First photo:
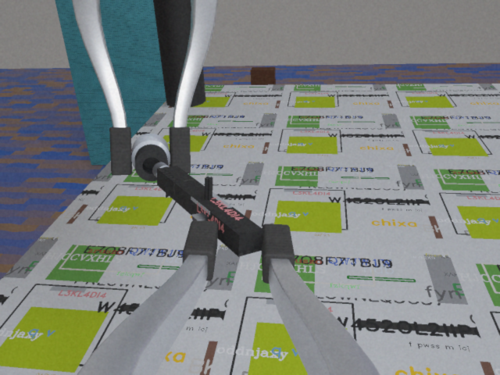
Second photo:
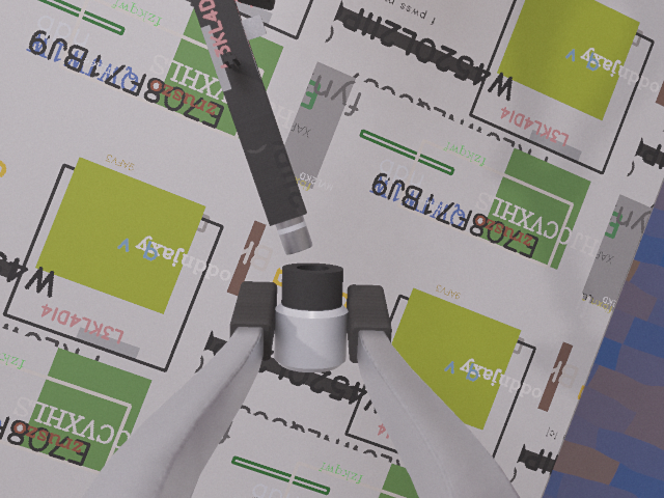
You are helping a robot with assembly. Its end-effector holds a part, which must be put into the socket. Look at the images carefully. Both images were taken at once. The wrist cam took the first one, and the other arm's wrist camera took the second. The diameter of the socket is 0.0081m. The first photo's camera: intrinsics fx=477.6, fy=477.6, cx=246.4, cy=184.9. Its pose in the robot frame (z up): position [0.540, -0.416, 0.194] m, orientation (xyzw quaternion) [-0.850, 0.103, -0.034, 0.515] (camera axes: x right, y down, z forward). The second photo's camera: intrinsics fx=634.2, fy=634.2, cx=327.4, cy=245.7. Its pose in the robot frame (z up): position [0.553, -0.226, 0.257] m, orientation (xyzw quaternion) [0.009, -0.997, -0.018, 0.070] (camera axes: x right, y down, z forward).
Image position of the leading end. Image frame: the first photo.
(159, 169)
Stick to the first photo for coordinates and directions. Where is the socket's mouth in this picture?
(151, 165)
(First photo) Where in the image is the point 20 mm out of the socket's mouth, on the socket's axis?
(152, 181)
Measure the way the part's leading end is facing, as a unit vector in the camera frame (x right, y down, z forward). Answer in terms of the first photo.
[-0.53, -0.34, 0.77]
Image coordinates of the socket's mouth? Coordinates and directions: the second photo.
(312, 267)
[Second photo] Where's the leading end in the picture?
(299, 250)
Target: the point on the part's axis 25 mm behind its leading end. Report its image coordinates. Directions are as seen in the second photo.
(265, 152)
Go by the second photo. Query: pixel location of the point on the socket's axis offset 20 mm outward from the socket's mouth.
(315, 185)
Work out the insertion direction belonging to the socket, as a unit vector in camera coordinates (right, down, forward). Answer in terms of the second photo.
[-0.03, 0.99, 0.13]
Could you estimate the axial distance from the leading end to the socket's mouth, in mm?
4.2
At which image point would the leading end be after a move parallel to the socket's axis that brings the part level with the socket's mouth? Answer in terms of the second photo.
(299, 267)
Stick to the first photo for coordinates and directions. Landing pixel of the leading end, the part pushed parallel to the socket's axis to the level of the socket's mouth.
(159, 166)
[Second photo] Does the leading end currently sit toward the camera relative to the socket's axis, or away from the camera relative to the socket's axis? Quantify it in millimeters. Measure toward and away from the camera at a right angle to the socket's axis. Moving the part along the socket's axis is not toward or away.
0.4 mm away
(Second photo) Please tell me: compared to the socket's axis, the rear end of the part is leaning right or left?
left
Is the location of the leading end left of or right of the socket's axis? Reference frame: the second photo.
left
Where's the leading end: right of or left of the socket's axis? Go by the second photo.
left
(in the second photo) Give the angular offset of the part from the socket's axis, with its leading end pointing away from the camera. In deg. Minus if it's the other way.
-1
